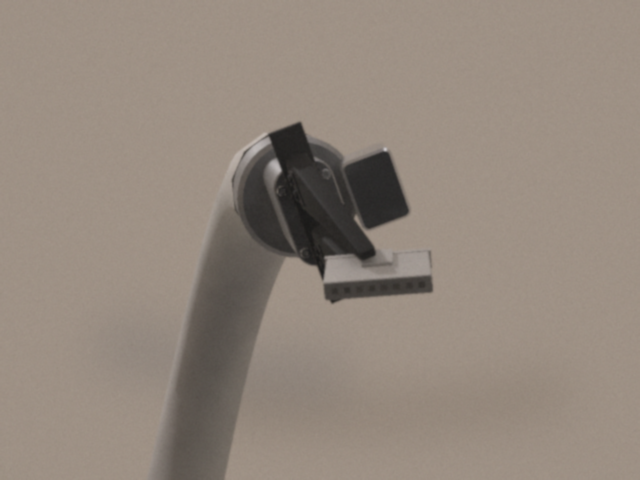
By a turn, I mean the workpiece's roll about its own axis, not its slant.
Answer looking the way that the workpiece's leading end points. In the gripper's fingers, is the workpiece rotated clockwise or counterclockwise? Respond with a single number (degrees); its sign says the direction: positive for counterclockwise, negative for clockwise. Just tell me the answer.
13
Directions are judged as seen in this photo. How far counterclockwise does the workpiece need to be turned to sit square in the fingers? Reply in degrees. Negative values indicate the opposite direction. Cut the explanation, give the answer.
13
